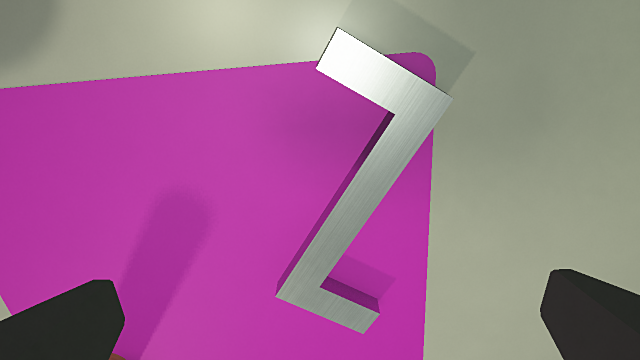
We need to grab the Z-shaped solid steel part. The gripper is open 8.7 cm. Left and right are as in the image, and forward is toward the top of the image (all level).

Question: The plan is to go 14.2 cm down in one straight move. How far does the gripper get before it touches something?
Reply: About 12.2 cm
